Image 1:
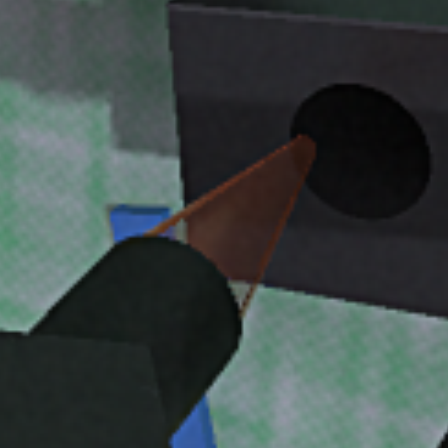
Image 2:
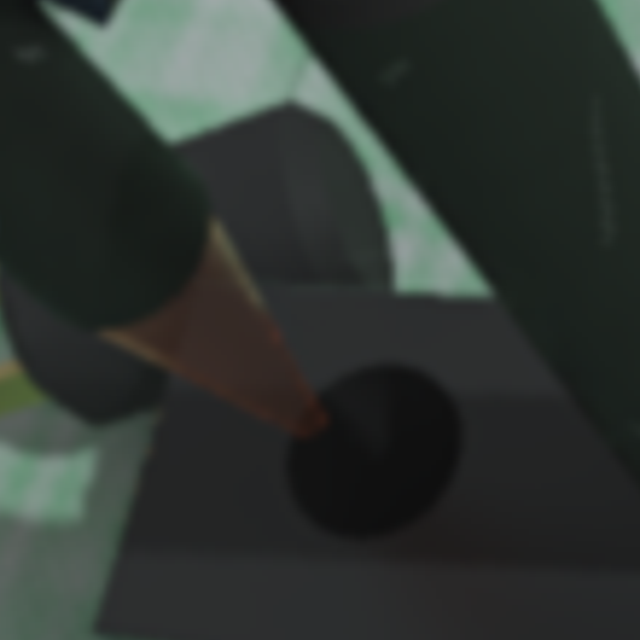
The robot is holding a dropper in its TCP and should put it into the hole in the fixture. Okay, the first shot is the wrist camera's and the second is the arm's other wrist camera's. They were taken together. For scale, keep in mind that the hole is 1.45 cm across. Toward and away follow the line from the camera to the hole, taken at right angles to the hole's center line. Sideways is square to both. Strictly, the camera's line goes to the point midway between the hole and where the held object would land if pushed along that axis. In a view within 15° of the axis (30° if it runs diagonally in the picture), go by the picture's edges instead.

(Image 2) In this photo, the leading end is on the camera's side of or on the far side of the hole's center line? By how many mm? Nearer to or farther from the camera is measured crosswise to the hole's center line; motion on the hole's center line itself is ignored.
far side, 4.2 mm

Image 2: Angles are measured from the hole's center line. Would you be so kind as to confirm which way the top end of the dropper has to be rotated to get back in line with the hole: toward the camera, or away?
Away

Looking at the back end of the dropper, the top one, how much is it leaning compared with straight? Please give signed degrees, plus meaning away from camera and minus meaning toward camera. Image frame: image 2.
-2°

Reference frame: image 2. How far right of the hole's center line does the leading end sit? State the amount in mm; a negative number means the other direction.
-2.0

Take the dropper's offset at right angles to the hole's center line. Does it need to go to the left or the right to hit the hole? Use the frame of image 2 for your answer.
right
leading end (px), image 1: [305, 147]
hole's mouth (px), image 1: [358, 152]
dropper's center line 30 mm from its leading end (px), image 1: [176, 295]
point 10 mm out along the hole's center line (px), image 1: [320, 193]
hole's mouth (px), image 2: [373, 450]
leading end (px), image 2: [310, 423]
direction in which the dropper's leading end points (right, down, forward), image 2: [0.41, 0.44, 0.80]
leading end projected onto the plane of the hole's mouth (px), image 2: [322, 435]
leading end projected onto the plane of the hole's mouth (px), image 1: [313, 138]
